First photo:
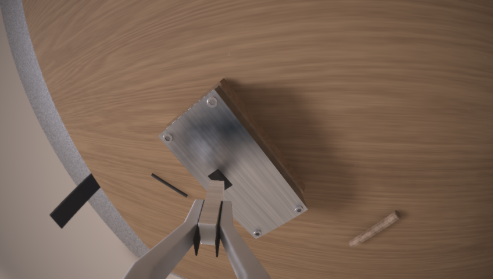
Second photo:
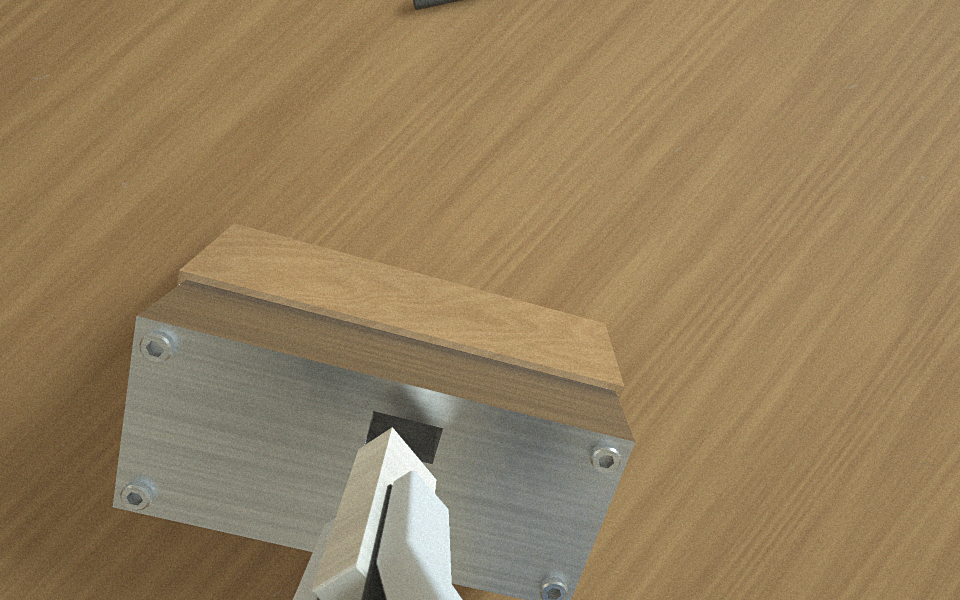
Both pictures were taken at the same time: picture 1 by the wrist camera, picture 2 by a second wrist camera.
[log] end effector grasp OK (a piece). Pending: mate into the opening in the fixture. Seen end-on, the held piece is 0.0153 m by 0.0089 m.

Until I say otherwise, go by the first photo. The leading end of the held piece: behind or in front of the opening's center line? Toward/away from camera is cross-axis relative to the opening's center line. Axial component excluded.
Behind
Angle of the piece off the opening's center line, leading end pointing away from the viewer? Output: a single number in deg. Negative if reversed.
-1.2
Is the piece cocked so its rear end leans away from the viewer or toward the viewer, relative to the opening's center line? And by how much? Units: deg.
Away, 1.2°
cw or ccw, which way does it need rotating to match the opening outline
ccw
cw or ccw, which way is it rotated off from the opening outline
cw
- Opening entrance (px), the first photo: (220, 180)
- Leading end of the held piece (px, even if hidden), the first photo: (217, 190)
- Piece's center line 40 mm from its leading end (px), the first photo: (208, 232)
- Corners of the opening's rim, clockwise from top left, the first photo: (207, 176), (218, 168), (232, 185), (222, 191)
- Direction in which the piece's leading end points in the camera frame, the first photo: [0.01, -0.35, 0.94]
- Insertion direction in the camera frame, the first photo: [-0.01, -0.33, 0.94]
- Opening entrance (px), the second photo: (403, 438)
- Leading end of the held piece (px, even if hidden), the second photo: (398, 463)
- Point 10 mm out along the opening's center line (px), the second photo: (398, 462)
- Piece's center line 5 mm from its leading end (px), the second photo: (395, 476)
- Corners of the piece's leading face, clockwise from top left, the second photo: (361, 448), (392, 428), (433, 478), (403, 497)
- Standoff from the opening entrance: 11.7 mm
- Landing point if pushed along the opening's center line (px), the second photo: (404, 434)
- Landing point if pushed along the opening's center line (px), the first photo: (219, 181)
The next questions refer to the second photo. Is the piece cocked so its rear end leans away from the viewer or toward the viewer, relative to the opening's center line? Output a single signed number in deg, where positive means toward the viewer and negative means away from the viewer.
1.3
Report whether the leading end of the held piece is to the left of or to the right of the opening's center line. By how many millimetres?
0.0 mm
